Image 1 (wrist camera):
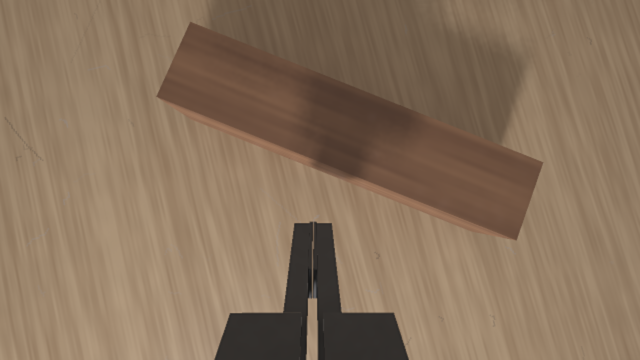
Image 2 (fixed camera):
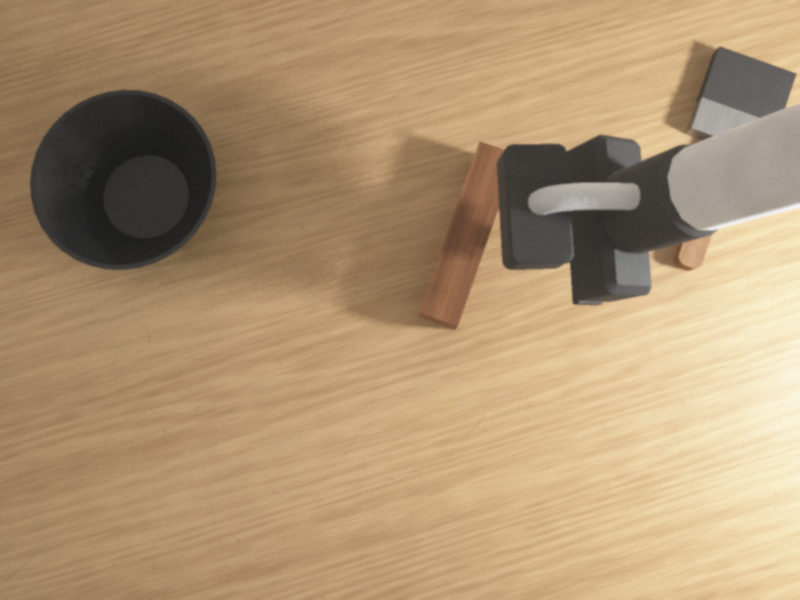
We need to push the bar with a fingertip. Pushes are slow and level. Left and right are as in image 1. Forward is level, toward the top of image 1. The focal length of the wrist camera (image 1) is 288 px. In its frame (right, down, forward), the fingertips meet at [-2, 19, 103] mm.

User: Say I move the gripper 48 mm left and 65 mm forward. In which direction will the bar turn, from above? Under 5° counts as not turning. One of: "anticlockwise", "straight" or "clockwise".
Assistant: clockwise
